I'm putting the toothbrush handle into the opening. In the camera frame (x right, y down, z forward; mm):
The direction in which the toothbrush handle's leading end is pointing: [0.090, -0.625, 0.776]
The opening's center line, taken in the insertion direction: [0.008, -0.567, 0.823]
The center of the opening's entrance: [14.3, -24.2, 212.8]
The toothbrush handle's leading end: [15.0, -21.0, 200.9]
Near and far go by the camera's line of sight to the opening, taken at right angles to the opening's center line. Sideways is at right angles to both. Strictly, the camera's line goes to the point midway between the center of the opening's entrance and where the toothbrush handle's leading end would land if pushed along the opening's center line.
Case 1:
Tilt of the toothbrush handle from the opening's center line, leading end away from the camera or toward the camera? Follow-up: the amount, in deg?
3.6° toward
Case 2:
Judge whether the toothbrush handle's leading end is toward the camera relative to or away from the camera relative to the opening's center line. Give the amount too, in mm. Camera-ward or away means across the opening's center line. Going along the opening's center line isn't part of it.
4 mm toward
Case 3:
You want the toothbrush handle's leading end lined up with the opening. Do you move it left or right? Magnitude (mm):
1 mm left
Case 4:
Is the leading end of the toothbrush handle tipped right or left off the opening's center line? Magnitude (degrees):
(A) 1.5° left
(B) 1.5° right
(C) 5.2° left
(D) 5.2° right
D
